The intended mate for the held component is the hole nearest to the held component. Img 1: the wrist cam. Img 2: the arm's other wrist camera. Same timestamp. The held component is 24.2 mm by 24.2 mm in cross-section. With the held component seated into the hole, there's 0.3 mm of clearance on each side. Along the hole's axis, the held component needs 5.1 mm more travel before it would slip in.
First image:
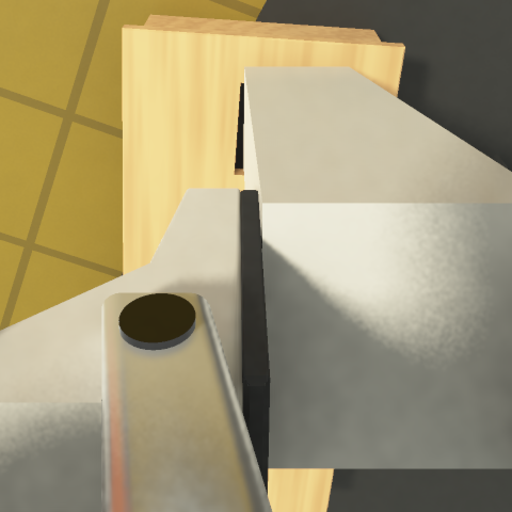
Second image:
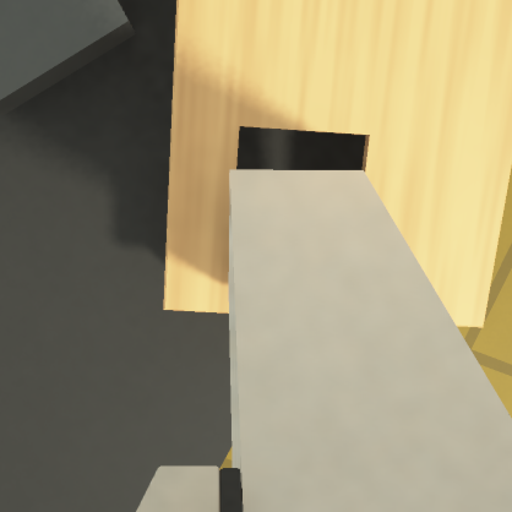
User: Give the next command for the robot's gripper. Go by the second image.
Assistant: Tilt the held component's back end 12.7° toward the top of the picture, pivoting on its leading end. Roll it 3.7° clockwise, as seen from its back end. Shift the held component 1.5 mm to the right and 6.3 mm toward the top of the picture. Then push it straight in.
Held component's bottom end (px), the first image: (295,118)
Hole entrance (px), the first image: (287,133)
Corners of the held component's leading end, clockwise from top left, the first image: (244,66), (349,66), (346,168), (243,168)
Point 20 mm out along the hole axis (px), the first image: (291,172)
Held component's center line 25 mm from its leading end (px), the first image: (307,142)
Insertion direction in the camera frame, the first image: [0.03, -0.38, 0.92]
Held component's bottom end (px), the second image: (293,233)
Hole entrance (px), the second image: (298,197)
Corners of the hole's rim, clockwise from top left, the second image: (239,126), (369,134), (354,264), (230,257)
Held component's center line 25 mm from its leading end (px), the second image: (306,288)
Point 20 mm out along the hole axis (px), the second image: (313,207)
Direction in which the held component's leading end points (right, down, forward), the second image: [0.00, -0.51, 0.86]
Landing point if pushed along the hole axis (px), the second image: (289,230)
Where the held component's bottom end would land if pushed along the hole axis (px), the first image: (294,109)
